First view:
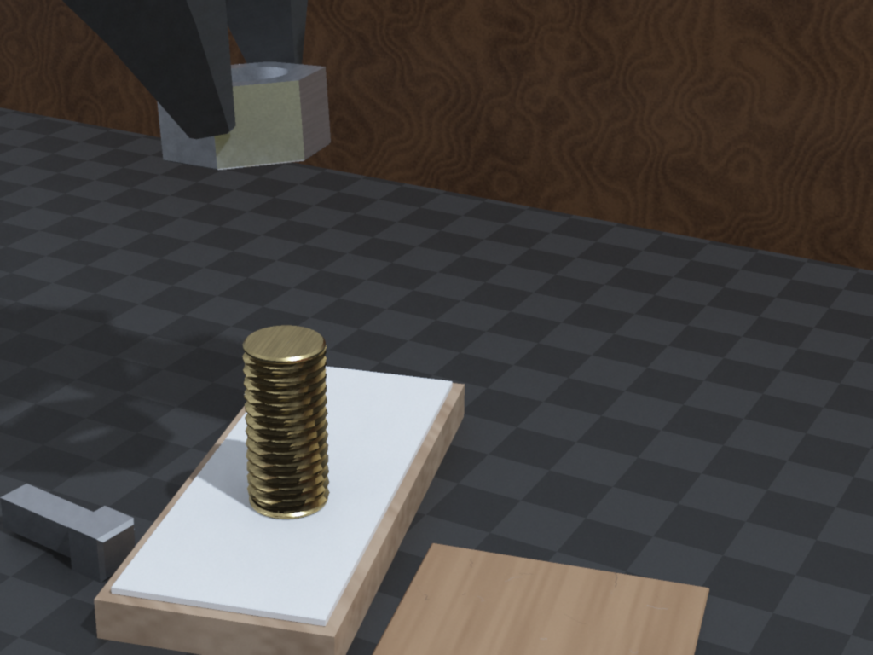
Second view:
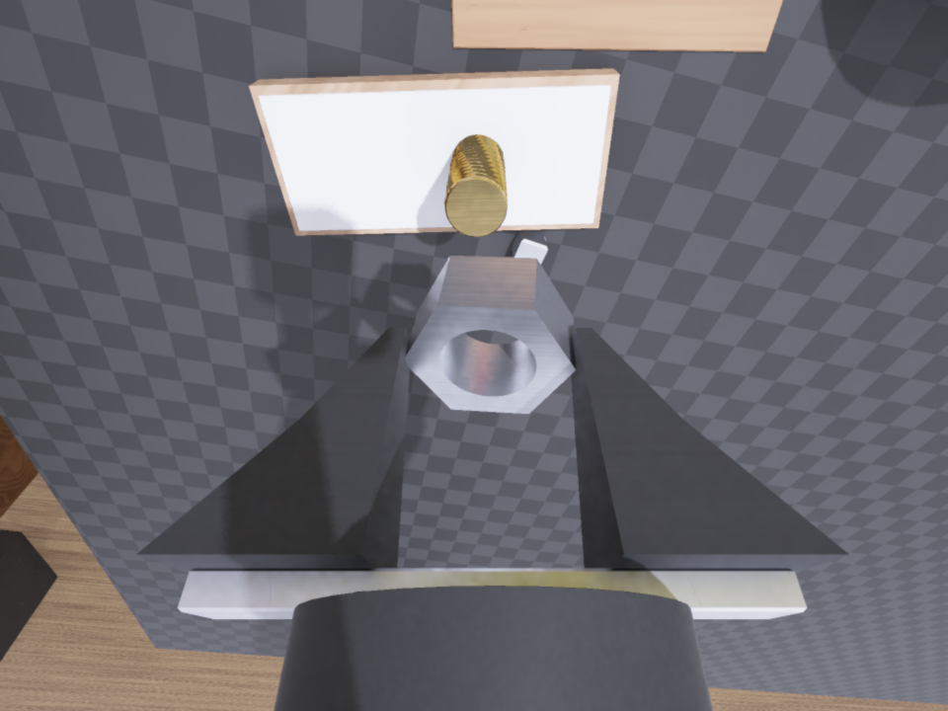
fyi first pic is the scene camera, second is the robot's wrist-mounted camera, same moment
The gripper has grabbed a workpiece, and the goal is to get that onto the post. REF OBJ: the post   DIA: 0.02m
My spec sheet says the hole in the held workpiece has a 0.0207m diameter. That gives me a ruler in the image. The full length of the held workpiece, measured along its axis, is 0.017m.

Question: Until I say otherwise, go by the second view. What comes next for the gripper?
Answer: Swing the workpiece's rear end 5.6 degrees right and 5.3 degrees towards the camera, pivoting on its leading end. Shift the workpiece 5.1 mm left and 5.2 mm towards the camera. Then push it straight on.
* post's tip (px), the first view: [284, 341]
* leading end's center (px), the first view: [248, 152]
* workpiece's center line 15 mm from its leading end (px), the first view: [242, 83]
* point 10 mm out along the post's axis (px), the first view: [283, 301]
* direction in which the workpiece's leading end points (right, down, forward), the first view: [0.05, 0.95, 0.30]
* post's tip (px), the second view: [476, 209]
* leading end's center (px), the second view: [494, 313]
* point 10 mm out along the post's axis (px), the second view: [475, 223]
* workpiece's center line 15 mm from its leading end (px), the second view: [488, 358]
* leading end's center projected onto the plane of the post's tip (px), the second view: [492, 225]
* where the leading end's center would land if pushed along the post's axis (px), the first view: [255, 347]

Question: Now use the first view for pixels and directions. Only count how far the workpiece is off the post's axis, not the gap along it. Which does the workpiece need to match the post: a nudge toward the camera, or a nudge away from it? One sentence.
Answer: It needs a nudge away from the camera.

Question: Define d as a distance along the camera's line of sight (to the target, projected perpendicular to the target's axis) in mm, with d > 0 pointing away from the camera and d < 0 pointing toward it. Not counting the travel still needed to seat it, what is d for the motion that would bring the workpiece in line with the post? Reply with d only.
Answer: 2.8

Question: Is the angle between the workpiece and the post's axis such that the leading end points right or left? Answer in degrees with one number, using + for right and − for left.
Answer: +2.9

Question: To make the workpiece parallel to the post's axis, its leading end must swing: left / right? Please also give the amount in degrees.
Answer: left, 2.9 degrees
